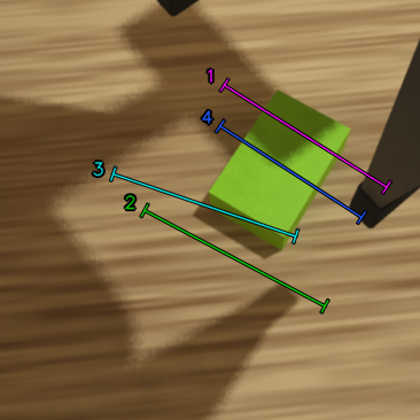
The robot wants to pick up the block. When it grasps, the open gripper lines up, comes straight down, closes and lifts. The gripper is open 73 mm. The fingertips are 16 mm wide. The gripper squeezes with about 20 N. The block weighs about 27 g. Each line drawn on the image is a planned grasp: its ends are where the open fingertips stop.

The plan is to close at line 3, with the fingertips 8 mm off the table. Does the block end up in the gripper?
No
